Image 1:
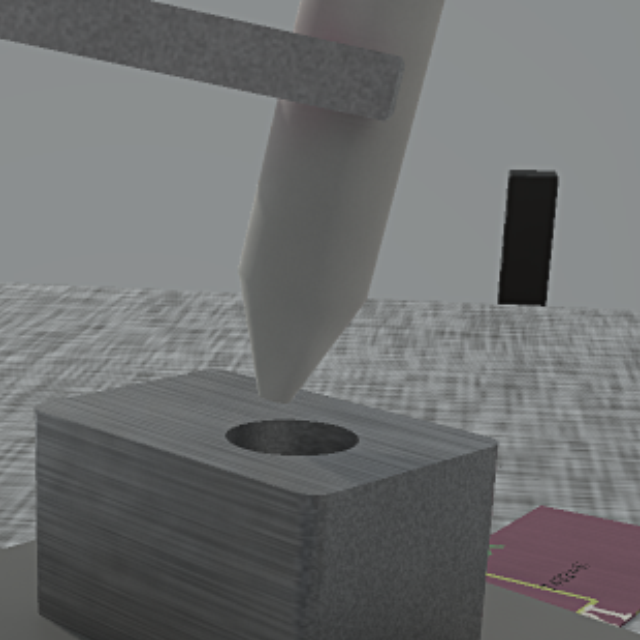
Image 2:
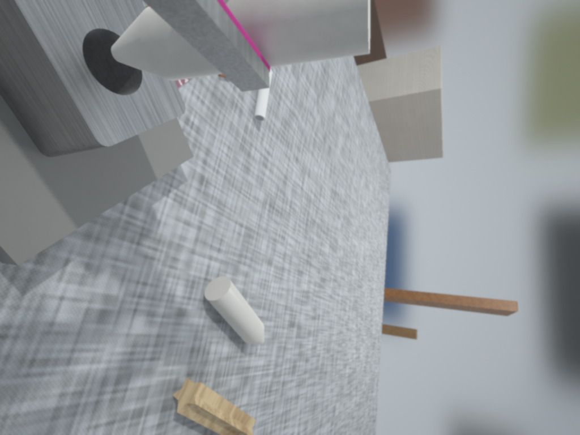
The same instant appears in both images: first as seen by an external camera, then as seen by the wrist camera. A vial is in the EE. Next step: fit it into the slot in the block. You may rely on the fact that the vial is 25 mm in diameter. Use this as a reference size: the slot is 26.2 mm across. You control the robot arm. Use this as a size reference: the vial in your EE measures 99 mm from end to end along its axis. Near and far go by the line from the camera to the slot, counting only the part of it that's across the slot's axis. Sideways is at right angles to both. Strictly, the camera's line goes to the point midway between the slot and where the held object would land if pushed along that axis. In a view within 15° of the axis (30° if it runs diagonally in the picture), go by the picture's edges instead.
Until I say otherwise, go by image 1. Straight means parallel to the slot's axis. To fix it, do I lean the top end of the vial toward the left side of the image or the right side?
Left side
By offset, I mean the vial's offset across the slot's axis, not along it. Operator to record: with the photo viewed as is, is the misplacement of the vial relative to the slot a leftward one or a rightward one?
Leftward
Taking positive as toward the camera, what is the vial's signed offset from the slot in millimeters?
+0.8 mm
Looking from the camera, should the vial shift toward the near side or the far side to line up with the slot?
Far side
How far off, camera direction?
0.8 mm too close to the camera.
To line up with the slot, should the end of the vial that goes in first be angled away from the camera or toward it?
away
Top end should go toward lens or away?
toward
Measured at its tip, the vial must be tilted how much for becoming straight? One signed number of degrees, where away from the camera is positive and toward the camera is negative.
+2°
